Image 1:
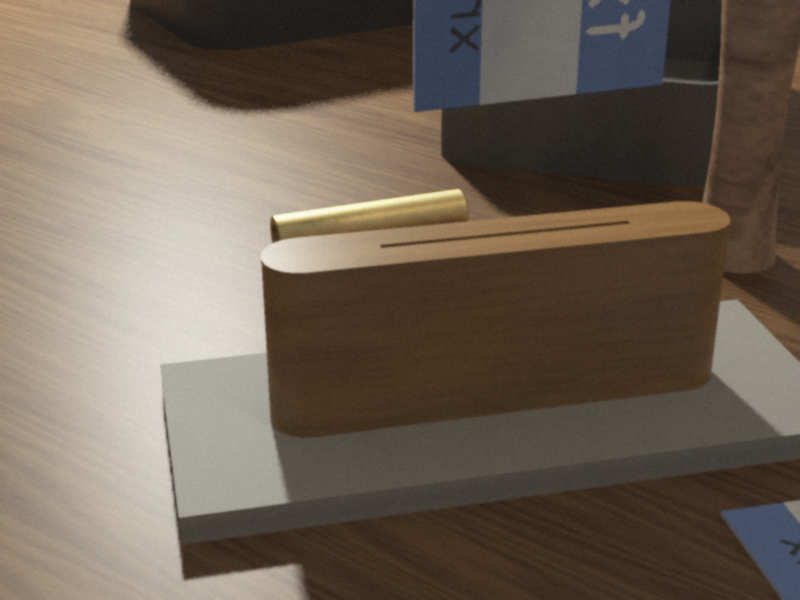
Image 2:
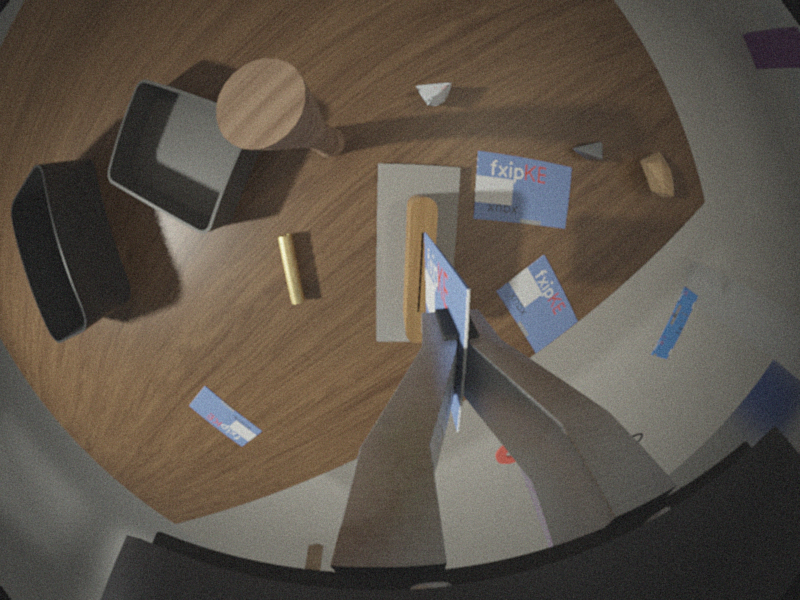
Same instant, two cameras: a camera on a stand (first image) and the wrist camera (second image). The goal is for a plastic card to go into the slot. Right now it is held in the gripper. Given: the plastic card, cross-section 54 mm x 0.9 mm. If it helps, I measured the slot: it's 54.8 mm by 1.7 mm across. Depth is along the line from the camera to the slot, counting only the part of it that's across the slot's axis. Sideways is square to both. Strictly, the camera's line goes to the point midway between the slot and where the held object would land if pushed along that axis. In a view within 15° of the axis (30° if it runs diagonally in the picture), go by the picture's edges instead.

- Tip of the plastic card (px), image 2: (426, 279)
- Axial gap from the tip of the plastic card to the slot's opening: 29.5 mm
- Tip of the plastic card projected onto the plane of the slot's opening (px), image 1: (534, 231)
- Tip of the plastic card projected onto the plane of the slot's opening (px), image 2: (420, 264)
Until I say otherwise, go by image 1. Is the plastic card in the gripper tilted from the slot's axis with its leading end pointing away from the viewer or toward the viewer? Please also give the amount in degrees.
1 degree away
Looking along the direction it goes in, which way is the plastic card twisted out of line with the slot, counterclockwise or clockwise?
It's twisted 5° counterclockwise out of line.
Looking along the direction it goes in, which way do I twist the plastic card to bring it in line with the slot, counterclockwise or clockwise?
Twist it 5° clockwise.
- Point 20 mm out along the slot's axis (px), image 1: (510, 144)
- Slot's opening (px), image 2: (420, 273)
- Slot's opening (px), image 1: (507, 234)
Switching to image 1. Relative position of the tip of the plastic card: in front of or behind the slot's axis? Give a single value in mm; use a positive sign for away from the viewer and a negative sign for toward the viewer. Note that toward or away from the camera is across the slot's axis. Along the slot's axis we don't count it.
+2.1
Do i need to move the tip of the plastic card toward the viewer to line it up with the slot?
Yes
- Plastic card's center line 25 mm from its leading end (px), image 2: (433, 296)
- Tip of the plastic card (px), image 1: (540, 97)
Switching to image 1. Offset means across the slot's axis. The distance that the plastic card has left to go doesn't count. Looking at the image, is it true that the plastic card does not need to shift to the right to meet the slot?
Yes
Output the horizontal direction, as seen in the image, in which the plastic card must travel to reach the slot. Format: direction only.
left
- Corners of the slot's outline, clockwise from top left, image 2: (421, 233), (424, 233), (419, 311), (417, 310)
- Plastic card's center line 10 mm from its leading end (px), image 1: (543, 49)
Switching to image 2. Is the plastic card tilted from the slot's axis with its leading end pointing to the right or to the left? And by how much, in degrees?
1 degree left
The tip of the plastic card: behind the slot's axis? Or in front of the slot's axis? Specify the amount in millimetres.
5.7 mm in front
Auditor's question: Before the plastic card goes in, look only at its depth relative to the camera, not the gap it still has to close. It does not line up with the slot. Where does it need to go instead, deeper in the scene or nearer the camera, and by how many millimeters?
Deeper in the scene, 5.7 mm
